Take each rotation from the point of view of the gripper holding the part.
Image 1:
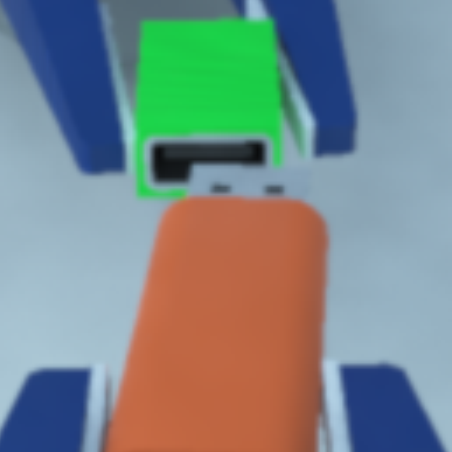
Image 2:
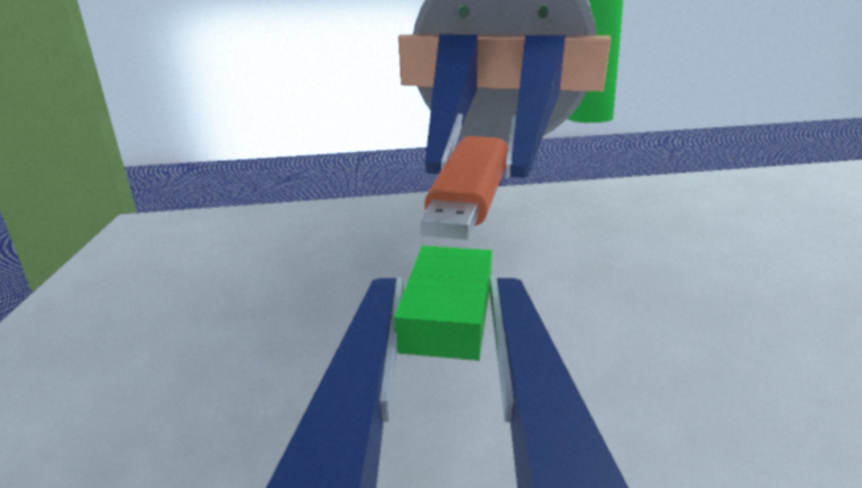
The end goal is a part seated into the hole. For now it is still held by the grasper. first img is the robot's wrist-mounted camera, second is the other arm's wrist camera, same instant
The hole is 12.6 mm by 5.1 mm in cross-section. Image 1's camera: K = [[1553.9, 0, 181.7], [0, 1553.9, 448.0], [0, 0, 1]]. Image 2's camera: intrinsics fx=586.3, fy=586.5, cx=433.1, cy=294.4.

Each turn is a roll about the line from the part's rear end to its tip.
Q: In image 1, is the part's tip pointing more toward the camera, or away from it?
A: away
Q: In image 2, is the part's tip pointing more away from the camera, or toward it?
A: toward
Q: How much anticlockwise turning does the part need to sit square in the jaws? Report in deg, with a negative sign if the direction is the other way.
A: 0
